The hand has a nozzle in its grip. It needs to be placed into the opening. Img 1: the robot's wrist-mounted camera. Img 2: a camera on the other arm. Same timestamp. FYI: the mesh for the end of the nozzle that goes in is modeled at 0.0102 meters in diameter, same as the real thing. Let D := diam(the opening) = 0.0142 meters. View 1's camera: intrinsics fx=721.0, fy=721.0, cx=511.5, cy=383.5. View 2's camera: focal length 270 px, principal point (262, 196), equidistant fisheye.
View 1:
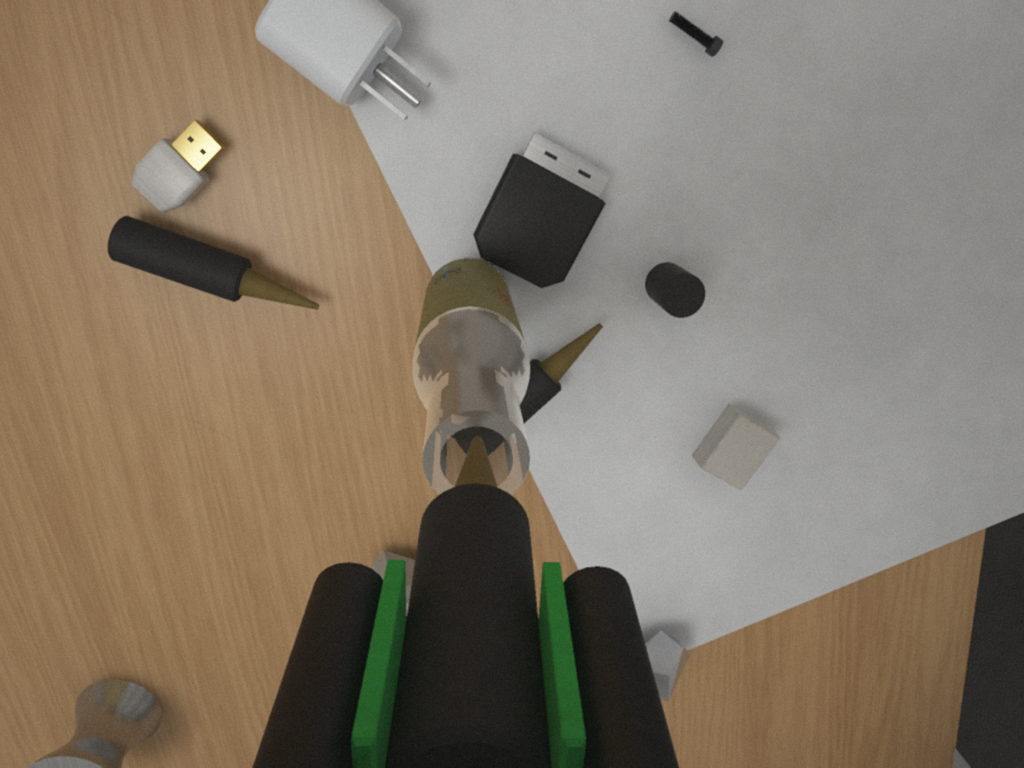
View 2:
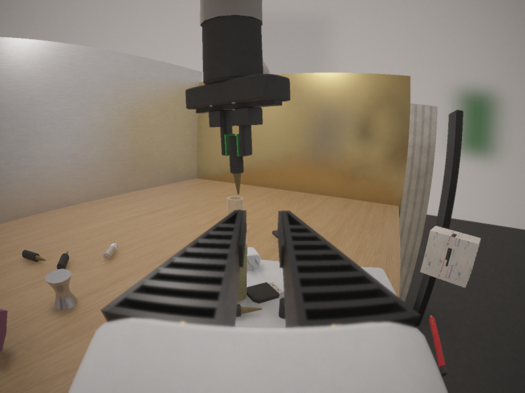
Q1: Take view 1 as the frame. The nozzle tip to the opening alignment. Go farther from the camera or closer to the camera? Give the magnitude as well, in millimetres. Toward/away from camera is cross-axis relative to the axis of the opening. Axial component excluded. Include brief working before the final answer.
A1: View 1: tip at (477, 441), opening at (476, 460)
View 2: tip at (238, 194), opening at (235, 198)
Let g be the gap along the axis, d the offset away from view 1's camera, and s the offset to the right in view 1
s ≈ 0.4 mm
In view 1 it looks -3.5 mm out along the axis: 0.43 g + 0.9 d = -3.5
In view 2 it looks 4.7 mm out along the axis: 0.97 g - 0.19 d - 0.14 s = 4.7
Solving: g = 3.8 mm, d = -5.7 mm
Answer: farther, 5.7 mm

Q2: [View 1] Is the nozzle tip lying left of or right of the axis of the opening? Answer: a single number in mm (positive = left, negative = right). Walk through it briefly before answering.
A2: Tip at (477, 441), opening at (476, 460)
Gap along the axis ≈ 3.8 mm
Pushed straight in, it lands at (477, 433)
Its miss has a component of 2.0 px right
Scale that way ≈ 5.22 px/mm
Offset = 2.0 / 5.22 = 0.4 mm
Answer: -0.4

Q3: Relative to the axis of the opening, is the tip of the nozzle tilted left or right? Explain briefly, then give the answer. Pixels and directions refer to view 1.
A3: Tip at (477, 441)
50 mm back along its center line: (472, 635)
If it were straight, that would be at (488, 609)
The difference has a component of 17.4 px left
At about 8.28 px/mm, that's 17.4 / 8.28 = 2.1 mm
Its tail end leans asin(2.1 / 50) = 2° that way, so its tip points right
Answer: right

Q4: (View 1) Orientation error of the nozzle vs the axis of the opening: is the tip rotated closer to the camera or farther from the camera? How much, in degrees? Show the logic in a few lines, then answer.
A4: Tip at (477, 441)
50 mm back along its center line: (472, 635)
If it were straight, that would be at (488, 609)
The difference has a component of 26.0 px farther from the camera
At about 6.89 px/mm, that's 26.0 / 6.89 = 3.8 mm
Its tail end leans asin(3.8 / 50) = 4° that way, so its tip points closer to the camera
Answer: closer, 4°

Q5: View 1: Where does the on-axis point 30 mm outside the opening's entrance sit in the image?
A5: (481, 543)

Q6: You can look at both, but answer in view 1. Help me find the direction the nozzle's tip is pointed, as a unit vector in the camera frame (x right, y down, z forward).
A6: [-0.03, -0.40, 0.92]

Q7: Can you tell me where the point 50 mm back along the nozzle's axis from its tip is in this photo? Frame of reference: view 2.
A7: (236, 153)

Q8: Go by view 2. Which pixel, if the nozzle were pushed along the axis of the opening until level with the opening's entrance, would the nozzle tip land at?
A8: (238, 197)

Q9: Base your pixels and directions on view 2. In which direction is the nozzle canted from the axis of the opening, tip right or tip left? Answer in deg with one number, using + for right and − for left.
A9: 4
